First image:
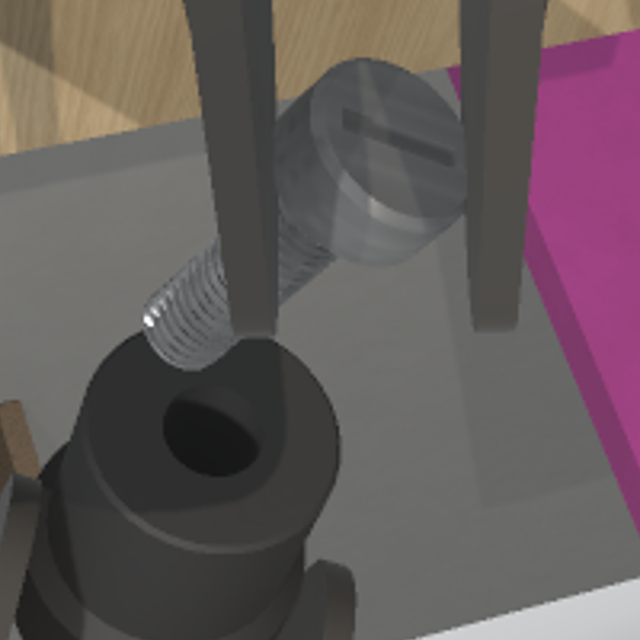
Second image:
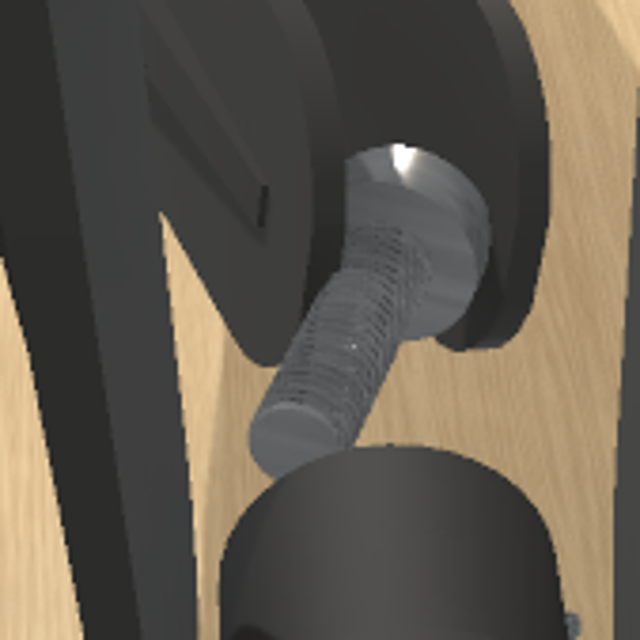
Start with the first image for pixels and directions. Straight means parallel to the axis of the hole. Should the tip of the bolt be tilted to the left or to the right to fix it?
The tip should be tilted to the right.
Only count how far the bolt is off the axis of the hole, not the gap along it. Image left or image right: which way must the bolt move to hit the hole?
Image right
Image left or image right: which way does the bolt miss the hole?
Image left
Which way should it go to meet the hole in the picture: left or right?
Right
